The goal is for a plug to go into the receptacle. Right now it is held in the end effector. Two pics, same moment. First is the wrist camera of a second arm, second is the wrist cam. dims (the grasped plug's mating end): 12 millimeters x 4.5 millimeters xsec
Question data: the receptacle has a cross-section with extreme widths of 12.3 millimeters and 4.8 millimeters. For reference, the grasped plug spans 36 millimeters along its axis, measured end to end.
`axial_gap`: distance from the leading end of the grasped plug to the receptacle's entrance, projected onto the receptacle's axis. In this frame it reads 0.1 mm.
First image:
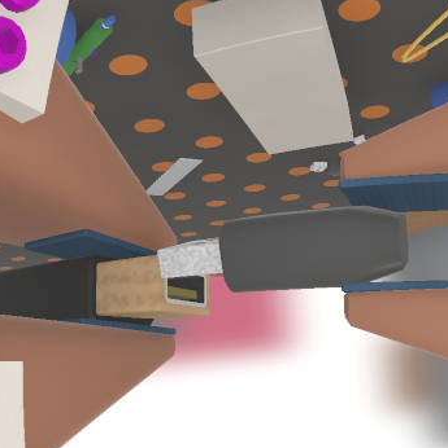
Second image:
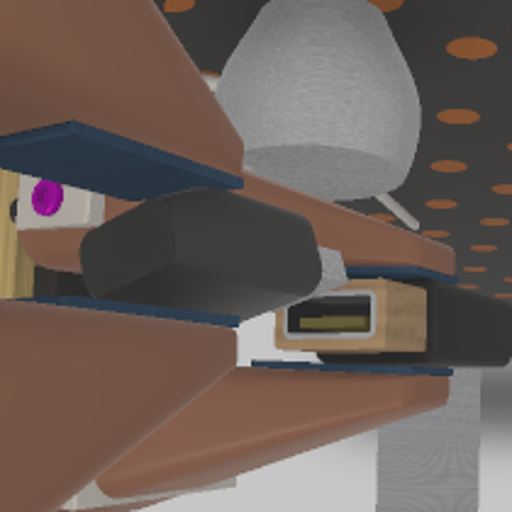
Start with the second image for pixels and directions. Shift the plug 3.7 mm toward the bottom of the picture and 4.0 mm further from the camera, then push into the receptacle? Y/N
No. That move goes the wrong way. Twist the plug 17 deg clockwise, as seen from its rear end. Move the plug 3.7 mm toward the bottom of the picture and 4.0 mm nearer to the camera. Then guide it straight in.

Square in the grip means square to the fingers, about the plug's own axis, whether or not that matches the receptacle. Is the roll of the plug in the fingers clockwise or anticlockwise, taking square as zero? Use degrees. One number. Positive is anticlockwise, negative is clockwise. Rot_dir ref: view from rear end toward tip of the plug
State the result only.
17
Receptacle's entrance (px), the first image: [186, 286]
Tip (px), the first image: [177, 258]
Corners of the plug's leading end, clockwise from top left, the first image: [155, 250], [193, 240], [196, 266], [160, 279]
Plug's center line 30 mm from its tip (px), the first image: [361, 242]
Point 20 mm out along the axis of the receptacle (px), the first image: [300, 279]
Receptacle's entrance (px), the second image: [328, 314]
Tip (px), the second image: [306, 282]
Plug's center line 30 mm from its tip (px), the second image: [163, 255]
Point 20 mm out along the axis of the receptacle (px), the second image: [242, 302]
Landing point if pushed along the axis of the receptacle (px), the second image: [307, 282]
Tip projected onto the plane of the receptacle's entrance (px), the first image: [176, 258]

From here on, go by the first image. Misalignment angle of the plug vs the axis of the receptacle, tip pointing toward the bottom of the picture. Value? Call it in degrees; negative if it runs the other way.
0
